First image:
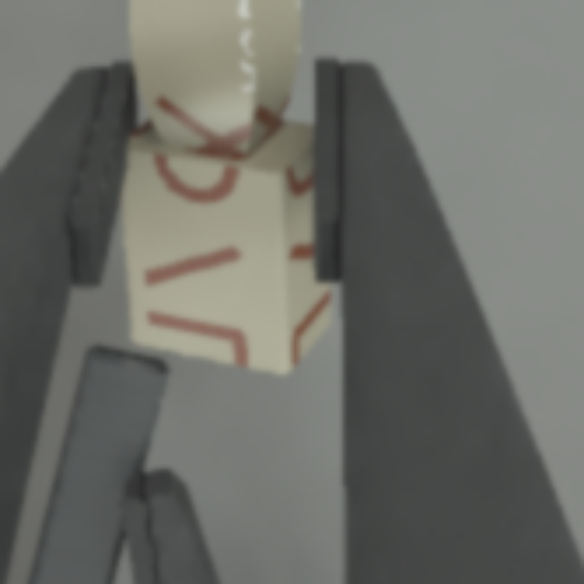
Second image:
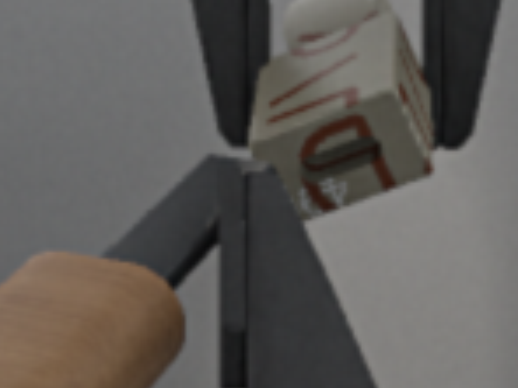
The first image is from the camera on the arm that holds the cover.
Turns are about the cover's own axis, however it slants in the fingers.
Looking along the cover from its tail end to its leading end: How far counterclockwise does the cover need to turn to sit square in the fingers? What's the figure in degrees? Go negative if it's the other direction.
23.1
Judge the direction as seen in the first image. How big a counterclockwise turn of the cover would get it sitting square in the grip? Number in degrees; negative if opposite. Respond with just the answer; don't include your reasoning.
23.1
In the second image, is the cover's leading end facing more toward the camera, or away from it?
toward
